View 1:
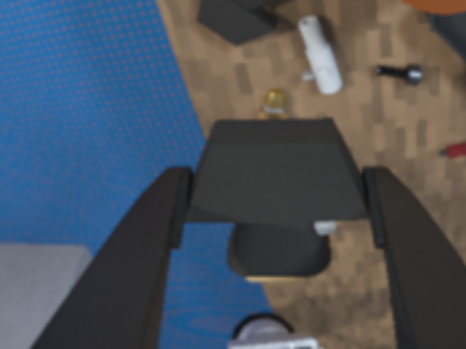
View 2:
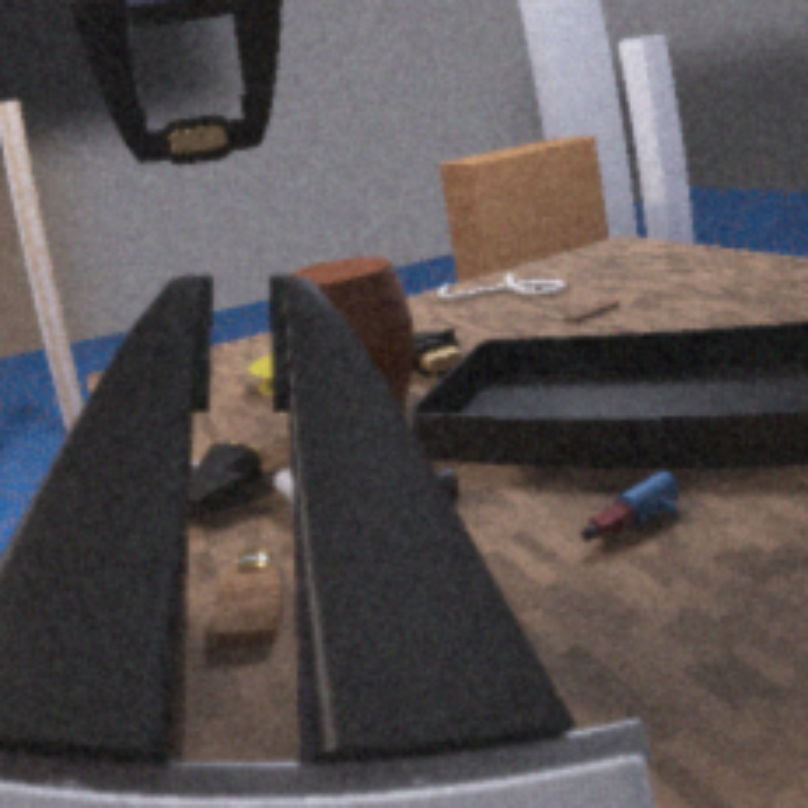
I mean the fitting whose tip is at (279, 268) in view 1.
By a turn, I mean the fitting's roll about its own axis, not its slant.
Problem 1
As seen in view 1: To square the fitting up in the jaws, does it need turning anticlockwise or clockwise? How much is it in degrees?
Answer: 0 degrees
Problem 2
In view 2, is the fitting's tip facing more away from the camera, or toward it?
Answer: Toward
